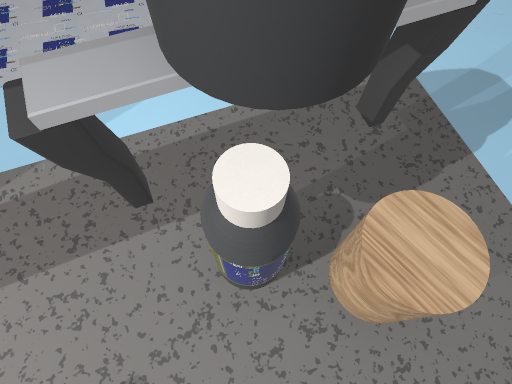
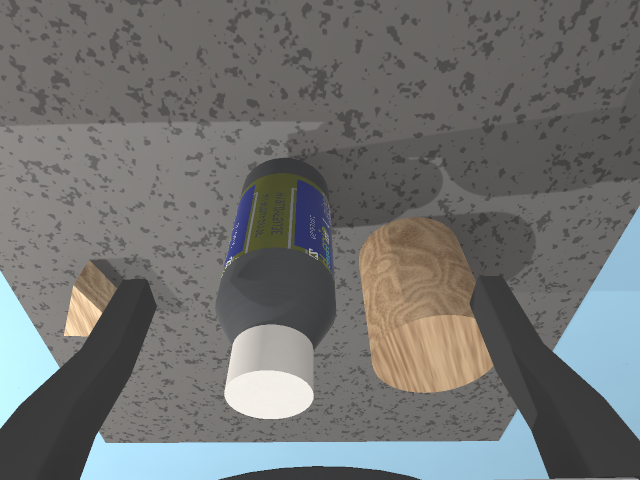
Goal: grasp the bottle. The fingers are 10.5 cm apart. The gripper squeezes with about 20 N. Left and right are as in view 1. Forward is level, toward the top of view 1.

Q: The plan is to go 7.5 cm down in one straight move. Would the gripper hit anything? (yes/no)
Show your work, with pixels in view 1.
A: Path of the gripper's tip: (262, 150) to (258, 210)
Height above the table: 9.1 cm to 1.6 cm
After 3.9 cm, the body of the gripper hits the bottle at (254, 144).
Answer: yes
